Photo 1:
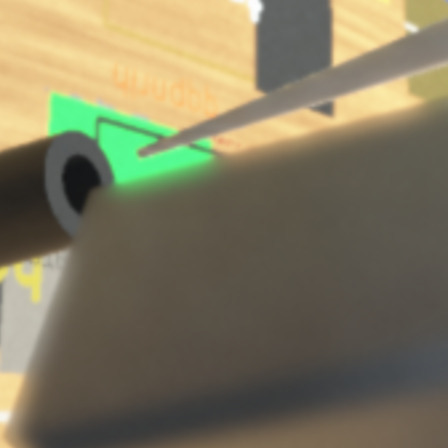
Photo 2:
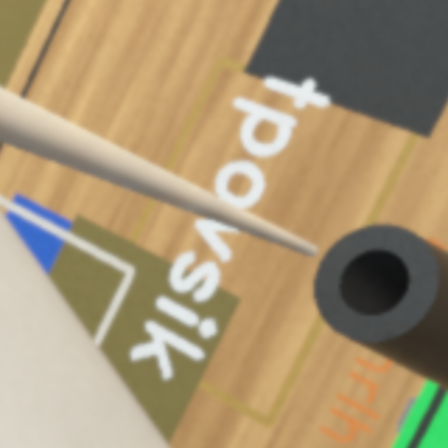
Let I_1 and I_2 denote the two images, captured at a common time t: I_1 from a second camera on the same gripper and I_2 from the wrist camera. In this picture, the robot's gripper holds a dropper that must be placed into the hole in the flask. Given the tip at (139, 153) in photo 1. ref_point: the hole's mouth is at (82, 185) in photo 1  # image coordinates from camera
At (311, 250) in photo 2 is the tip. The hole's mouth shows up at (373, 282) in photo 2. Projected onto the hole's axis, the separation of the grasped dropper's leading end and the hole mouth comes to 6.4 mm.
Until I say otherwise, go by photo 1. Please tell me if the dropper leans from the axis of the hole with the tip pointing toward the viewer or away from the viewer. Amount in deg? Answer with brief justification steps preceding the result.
Tip at (139, 153)
30 mm back along its center line: (418, 52)
If it were straight, that would be at (430, 68)
The difference has a component of 5.9 px toward the viewer
At about 4.17 px/mm, that's 5.9 / 4.17 = 1.4 mm
Its rear end leans asin(1.4 / 30) = 3° that way, so its tip points away from the viewer
=> 3 degrees away

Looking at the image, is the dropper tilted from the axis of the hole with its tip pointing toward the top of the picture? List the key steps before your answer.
Tip at (139, 153)
30 mm back along its center line: (418, 52)
If it were straight, that would be at (430, 68)
The difference has a component of 18.4 px toward the top of the picture
At about 11.44 px/mm, that's 18.4 / 11.44 = 1.6 mm
Its rear end leans asin(1.6 / 30) = 3° that way, so its tip points toward the bottom of the picture
=> No

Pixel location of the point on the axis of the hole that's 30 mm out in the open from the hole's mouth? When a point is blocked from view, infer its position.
(367, 102)

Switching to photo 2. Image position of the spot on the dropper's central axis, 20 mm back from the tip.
(140, 176)

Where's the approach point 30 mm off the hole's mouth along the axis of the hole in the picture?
(136, 154)

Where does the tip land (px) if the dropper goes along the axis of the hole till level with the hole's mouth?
(359, 276)

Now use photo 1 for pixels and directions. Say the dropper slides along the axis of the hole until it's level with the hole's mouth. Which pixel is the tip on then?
(81, 170)
